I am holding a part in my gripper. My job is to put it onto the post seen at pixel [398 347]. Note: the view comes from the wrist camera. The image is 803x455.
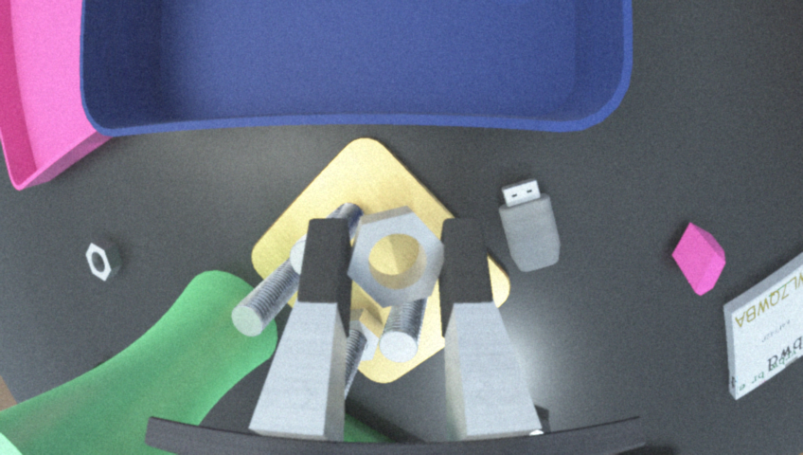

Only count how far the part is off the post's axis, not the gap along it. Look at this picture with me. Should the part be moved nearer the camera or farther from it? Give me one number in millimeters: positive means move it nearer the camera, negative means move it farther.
-32.6 mm
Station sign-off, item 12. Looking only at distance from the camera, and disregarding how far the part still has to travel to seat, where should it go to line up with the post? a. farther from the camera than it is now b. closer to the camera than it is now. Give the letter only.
a
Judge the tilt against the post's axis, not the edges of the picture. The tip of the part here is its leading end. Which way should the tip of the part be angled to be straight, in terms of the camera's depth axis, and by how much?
Toward the camera, 10°
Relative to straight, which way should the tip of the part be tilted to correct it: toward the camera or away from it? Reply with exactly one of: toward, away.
toward
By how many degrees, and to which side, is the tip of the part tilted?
13° to the left
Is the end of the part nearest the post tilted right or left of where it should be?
left
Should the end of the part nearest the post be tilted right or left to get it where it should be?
right
